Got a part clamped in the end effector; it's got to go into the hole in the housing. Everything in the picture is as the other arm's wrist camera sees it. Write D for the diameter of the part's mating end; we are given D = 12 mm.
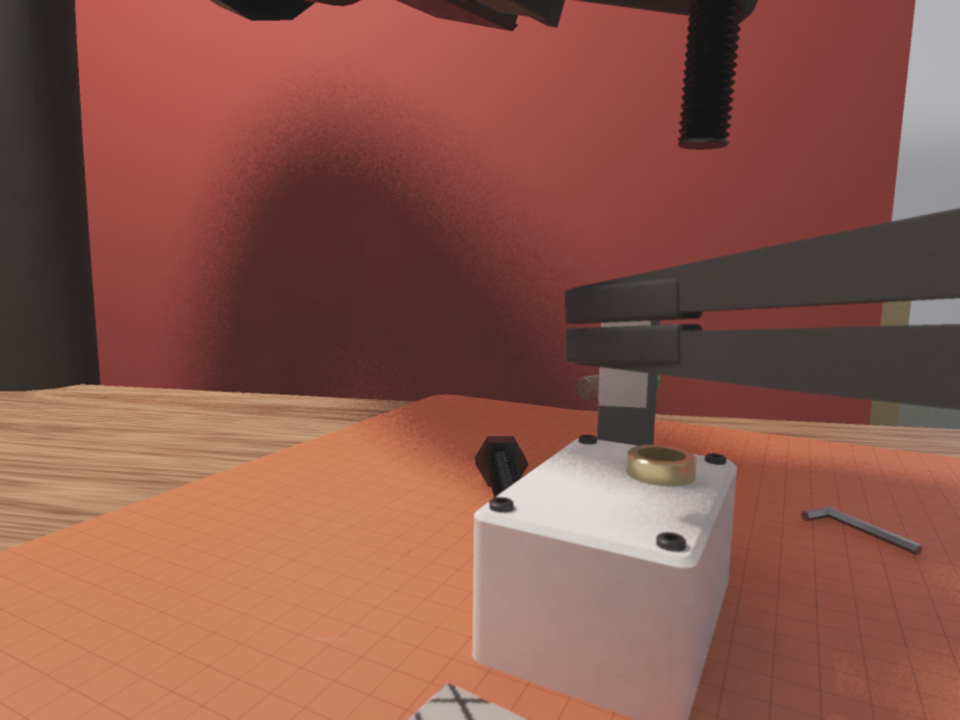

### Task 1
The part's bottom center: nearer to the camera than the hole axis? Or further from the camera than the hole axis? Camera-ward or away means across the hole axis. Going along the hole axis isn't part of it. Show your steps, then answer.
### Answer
Bottom at (702, 145), hole at (661, 454)
Gap along the axis ≈ 77.4 mm
Pushed straight in, it lands at (682, 458)
Its miss has a component of 2.4 px nearer to the camera
Scale that way ≈ 1.13 px/mm
Offset = 2.4 / 1.13 = 2.1 mm
Final answer: nearer
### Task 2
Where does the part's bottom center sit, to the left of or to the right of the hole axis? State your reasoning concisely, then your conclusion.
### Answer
Bottom at (702, 145), hole at (661, 454)
Gap along the axis ≈ 77.4 mm
Pushed straight in, it lands at (682, 458)
Its miss has a component of 21.7 px to the right
Scale that way ≈ 4.06 px/mm
Offset = 21.7 / 4.06 = 5.3 mm
Final answer: right
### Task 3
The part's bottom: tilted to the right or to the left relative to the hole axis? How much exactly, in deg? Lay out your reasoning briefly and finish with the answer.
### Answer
Bottom at (702, 145)
30 mm back along its center line: (715, 10)
If it were straight, that would be at (711, 11)
The difference has a component of 4.0 px to the right
At about 4.65 px/mm, that's 4.0 / 4.65 = 0.9 mm
Its upper end leans asin(0.9 / 30) = 2° that way, so its bottom points to the left
Final answer: left, 2°
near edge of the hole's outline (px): (660, 461)
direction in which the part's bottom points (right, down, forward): [-0.04, 0.99, 0.15]
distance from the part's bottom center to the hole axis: 5.8 mm
